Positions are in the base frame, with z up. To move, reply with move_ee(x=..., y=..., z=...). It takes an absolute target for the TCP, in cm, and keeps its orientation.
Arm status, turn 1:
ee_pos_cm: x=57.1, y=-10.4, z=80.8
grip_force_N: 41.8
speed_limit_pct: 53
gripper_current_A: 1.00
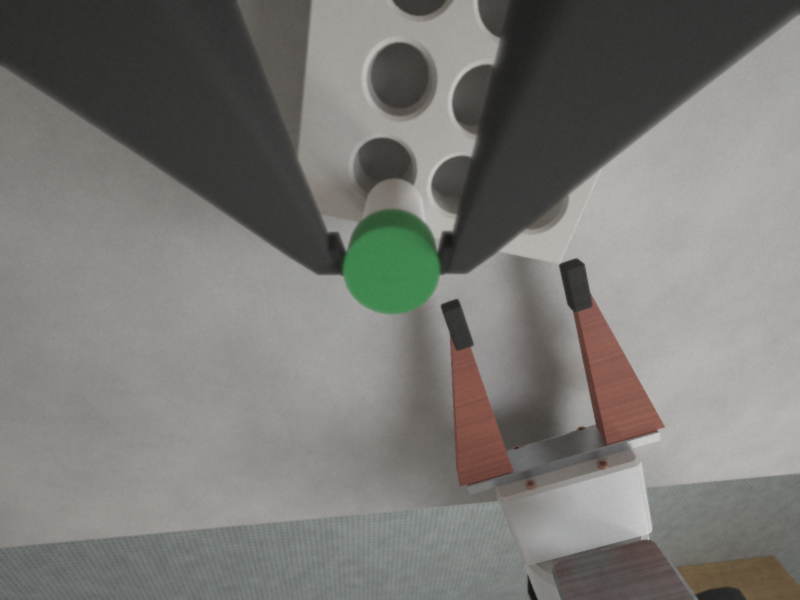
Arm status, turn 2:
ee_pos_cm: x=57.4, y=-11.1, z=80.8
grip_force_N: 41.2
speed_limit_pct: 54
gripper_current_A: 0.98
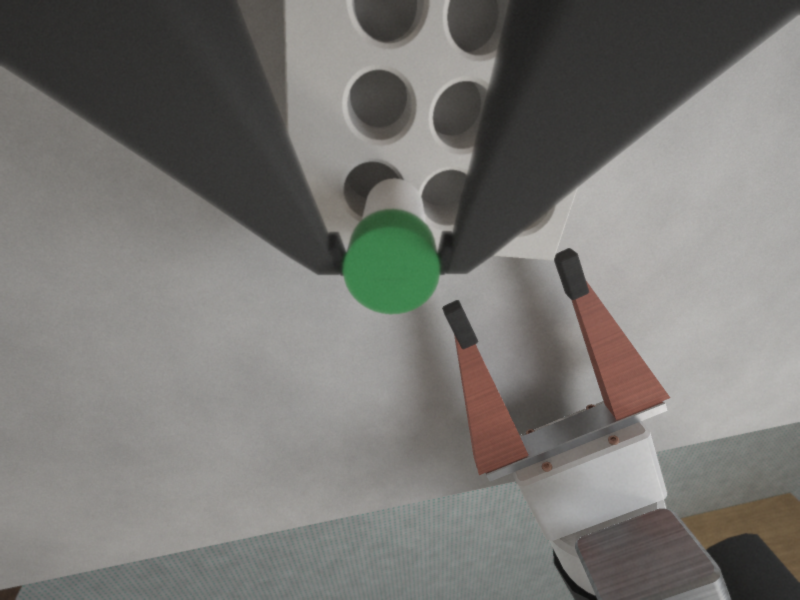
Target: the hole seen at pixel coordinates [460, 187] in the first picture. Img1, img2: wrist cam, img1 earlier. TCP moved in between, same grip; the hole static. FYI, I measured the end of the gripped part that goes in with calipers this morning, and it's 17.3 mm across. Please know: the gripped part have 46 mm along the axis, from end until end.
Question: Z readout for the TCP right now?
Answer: 80.8
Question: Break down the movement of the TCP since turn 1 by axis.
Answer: x=0.3, y=-0.7, z=0.0
